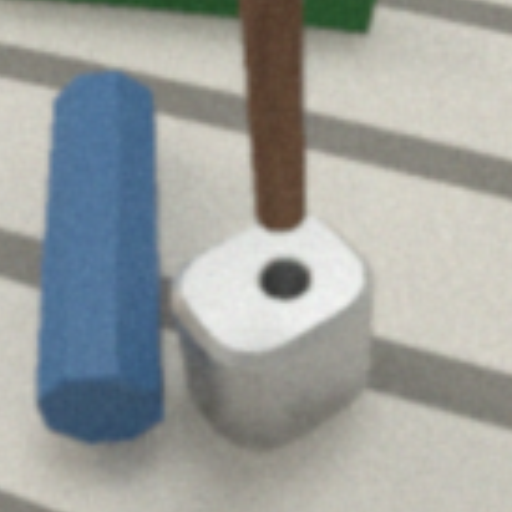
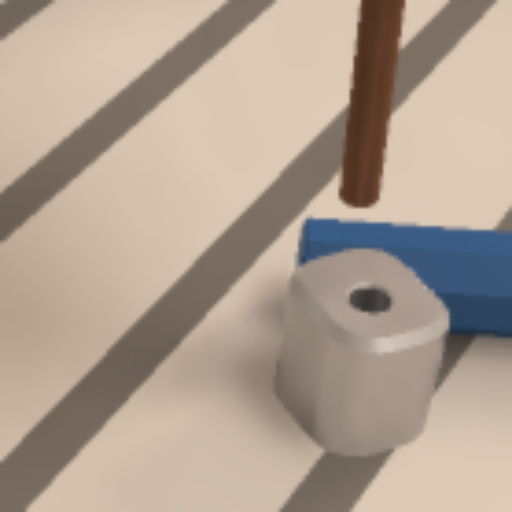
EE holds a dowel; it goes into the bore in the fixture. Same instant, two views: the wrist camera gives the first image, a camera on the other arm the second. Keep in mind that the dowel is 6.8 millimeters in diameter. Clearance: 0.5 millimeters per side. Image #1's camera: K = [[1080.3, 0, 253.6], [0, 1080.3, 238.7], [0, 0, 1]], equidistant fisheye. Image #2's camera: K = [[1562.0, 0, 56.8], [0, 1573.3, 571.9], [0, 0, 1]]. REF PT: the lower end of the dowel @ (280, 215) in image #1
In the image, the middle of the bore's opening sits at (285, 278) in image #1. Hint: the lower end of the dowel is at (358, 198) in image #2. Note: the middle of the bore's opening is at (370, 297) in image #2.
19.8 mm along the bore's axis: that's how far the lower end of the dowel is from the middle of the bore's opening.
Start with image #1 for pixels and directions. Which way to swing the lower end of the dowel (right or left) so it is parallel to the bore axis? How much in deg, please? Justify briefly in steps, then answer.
Lower end at (280, 215)
30 mm back along its center line: (273, 45)
If it were straight, that would be at (272, 37)
The difference has a component of 0.1 px left
At about 9.05 px/mm, that's 0.1 / 9.05 = 0.0 mm
Its top leans asin(0.0 / 30) = 0° that way
=> 0°
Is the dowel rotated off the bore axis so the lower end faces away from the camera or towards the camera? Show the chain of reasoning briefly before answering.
If it were straight, the dowel would be seen about 41° from end-on
It's seen about 39° from end-on
Its top leans 41 - 39 = 2° towards the camera, so its lower end points away from the camera
=> away
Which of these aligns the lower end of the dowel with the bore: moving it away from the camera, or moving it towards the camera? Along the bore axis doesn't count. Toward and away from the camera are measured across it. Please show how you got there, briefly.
Image #1: lower end at (280, 215), bore at (285, 278)
Image #2: lower end at (358, 198), bore at (370, 297)
Let g be the gap along the axis, d the offset away from image #1's camera, and s the offset to the right in image #1
s ≈ -0.2 mm
In image #1 it looks 8.2 mm out along the axis: 0.61 g + 0.79 d = 8.2
In image #2 it looks 16.0 mm out along the axis: 0.82 g + 0.04 d - 0.58 s = 16.0
Solving: g = 19.6 mm, d = -4.8 mm
=> away
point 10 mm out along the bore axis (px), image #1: (283, 234)
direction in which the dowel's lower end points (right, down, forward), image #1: [0.05, 0.61, 0.79]
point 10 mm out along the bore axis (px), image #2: (379, 250)
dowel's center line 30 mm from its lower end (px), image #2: (379, 30)
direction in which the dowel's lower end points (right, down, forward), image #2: [0.03, 0.70, 0.72]
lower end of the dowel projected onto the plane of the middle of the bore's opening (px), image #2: (342, 294)
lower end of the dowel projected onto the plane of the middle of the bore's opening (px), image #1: (284, 305)
